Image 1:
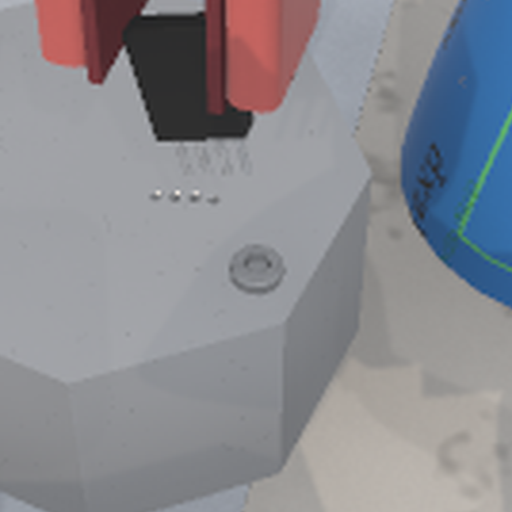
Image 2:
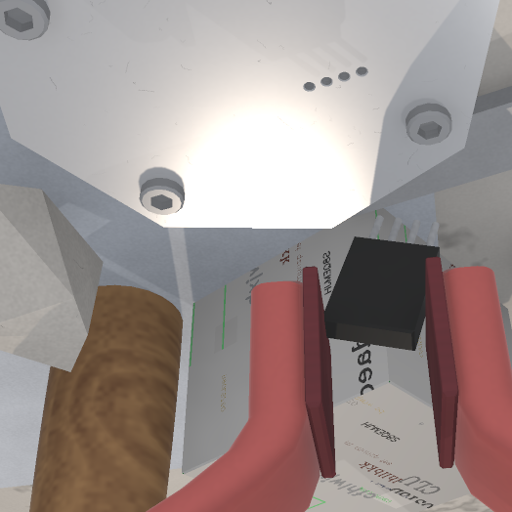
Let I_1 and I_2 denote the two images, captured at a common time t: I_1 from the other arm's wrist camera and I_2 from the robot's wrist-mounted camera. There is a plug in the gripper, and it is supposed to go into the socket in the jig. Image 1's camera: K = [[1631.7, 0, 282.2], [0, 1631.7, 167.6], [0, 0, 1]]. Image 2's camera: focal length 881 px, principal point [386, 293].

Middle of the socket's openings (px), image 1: [184, 197]
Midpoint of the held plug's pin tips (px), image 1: [218, 173]
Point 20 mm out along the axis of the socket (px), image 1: [180, 90]
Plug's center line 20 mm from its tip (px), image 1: [173, 28]
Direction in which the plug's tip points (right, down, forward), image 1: [0.23, 0.80, 0.55]
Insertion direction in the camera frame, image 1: [-0.02, 0.66, 0.75]
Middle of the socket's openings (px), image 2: [335, 79]
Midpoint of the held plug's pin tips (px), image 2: [407, 221]
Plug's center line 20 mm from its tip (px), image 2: [370, 329]
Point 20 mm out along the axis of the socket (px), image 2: [341, 187]
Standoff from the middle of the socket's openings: 18 mm
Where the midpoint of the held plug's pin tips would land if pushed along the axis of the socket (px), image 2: [397, 126]
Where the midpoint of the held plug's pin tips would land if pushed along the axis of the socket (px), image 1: [220, 269]
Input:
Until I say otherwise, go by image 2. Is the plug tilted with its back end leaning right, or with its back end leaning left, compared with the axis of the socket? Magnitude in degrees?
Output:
Left, 17°
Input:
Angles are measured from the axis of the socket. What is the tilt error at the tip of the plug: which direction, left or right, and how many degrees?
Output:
Right, 17°
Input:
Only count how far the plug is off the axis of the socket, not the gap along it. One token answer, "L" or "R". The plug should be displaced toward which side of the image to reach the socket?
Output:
L
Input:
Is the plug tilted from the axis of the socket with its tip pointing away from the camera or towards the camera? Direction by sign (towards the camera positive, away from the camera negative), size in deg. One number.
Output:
-10
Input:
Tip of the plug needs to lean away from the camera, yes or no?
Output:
No
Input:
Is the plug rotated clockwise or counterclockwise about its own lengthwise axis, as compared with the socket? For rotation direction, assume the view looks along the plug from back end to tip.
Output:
Clockwise
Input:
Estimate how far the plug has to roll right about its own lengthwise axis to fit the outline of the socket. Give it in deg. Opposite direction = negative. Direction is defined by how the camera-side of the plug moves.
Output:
-13
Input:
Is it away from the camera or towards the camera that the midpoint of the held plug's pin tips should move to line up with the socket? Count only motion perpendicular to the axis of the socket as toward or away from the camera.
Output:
Towards
